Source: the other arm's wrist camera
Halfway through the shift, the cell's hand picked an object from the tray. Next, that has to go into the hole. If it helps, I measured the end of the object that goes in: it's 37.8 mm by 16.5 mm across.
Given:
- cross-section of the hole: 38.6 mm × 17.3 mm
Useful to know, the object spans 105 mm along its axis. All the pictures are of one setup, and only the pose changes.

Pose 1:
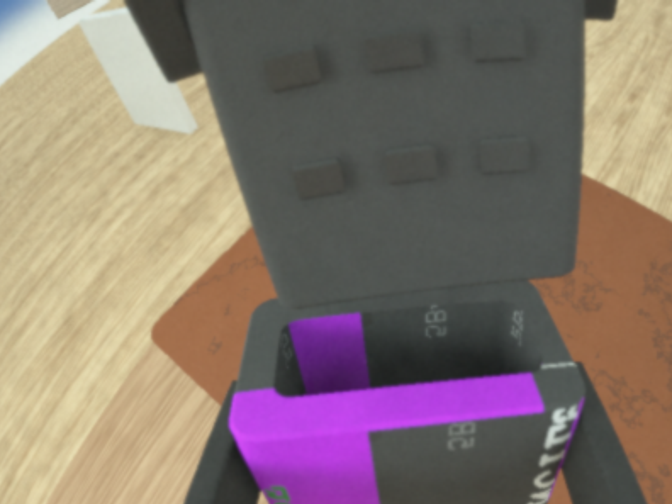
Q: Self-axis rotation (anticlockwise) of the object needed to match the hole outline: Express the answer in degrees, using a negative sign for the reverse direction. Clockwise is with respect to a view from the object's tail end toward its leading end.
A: 4

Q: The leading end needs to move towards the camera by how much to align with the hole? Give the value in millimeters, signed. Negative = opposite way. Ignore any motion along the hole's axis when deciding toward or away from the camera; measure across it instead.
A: 2.0

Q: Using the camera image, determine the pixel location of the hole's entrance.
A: (405,343)

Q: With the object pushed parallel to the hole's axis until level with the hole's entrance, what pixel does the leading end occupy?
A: (425,334)

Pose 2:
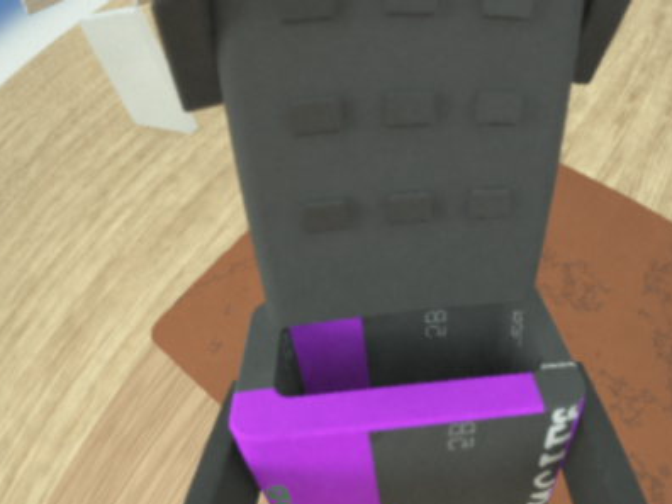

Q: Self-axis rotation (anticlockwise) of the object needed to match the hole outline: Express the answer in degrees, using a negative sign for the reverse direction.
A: -4

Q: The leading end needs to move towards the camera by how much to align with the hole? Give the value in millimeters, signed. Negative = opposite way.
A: 6.5

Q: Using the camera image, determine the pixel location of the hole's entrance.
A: (405,343)

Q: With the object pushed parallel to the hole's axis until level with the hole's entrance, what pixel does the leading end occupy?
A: (401,317)

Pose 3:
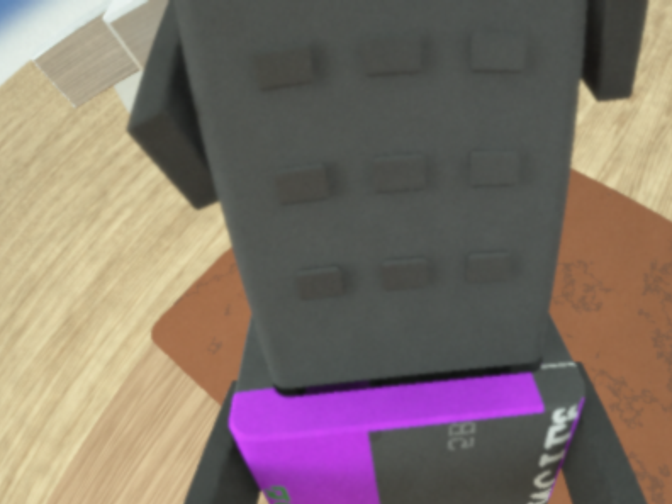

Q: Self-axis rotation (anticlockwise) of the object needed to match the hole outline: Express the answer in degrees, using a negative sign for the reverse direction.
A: 0

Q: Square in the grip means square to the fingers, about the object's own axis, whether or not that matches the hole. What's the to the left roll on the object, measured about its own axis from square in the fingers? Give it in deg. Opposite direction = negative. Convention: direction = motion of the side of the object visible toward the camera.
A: 0

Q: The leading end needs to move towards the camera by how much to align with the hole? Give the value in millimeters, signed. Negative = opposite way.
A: -0.1

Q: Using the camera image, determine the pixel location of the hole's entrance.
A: (405,343)

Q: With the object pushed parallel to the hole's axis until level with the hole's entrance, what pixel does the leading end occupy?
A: (404,344)

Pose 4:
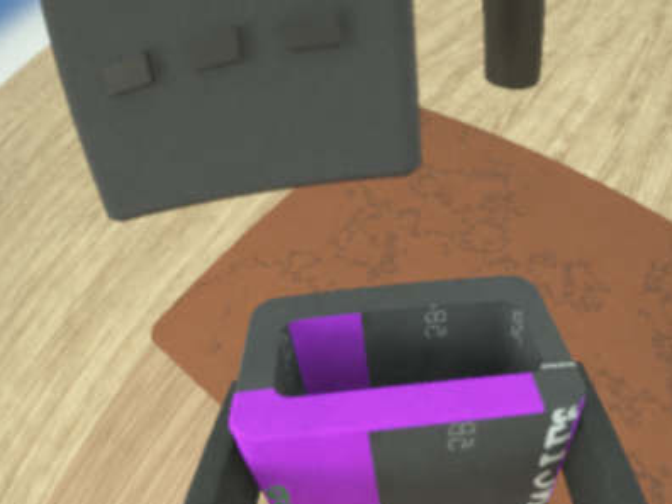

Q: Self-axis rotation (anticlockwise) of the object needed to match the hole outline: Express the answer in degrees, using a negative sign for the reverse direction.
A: 3

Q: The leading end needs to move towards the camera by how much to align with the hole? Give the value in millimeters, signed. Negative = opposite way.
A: 4.6

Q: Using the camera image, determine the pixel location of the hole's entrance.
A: (405,343)

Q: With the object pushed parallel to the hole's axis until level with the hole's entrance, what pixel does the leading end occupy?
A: (300,340)

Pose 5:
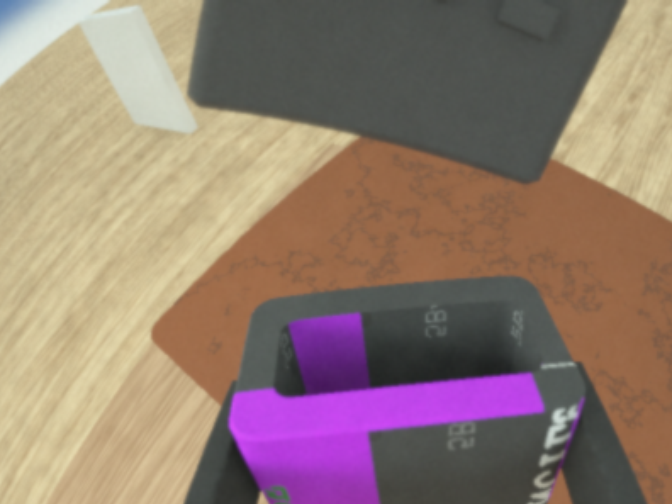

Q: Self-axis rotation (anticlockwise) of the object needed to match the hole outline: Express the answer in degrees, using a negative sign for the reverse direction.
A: 1

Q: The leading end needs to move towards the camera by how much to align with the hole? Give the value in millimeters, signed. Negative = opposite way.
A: 0.4

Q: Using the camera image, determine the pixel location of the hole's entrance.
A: (405,343)

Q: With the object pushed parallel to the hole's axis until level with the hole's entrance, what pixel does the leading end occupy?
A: (387,343)
